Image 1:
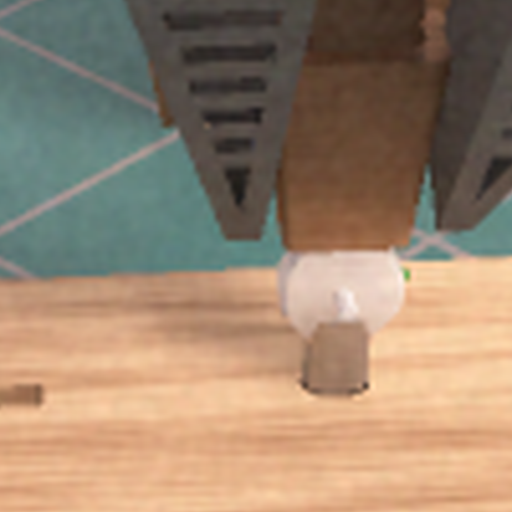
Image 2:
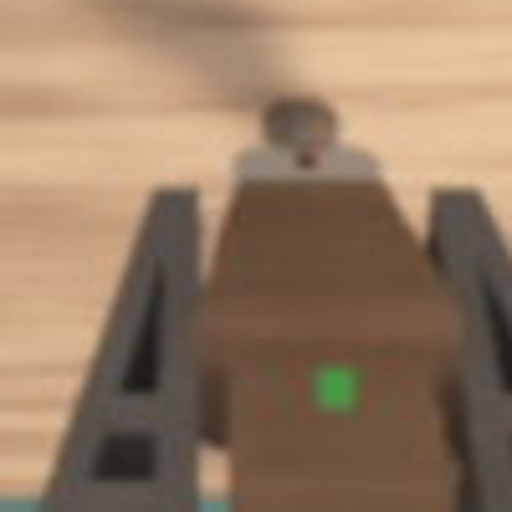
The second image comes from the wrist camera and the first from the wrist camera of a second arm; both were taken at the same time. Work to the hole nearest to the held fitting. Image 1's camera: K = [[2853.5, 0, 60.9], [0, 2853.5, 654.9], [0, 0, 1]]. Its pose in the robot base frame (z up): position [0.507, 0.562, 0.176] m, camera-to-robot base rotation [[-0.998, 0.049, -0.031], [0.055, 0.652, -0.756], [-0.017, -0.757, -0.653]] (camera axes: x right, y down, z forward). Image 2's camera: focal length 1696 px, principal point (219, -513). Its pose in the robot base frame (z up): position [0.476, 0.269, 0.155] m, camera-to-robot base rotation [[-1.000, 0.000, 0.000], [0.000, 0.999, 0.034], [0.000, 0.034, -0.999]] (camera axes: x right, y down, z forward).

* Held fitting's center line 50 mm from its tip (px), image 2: (341, 488)
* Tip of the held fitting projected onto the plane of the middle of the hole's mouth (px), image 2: (299, 128)
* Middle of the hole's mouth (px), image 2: (299, 128)
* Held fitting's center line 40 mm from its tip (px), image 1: (355, 19)
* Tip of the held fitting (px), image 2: (299, 129)
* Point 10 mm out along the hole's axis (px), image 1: (339, 297)
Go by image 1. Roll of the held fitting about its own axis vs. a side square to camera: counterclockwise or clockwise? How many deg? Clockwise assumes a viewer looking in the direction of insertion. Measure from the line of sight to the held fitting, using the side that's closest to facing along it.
Hard to tell from this view: somewhere between 13° clockwise and 19° counterclockwise. I'd look again from closer, or from another side.
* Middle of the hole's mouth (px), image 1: (334, 381)
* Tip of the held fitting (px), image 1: (335, 380)
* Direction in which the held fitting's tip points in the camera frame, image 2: [0.00, -0.03, 1.00]
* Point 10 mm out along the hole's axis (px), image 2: (305, 179)
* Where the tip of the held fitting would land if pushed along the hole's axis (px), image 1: (334, 381)
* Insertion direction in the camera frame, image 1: [0.02, 0.76, 0.65]
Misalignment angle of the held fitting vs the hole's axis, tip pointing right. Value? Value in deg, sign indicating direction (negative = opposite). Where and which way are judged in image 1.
0
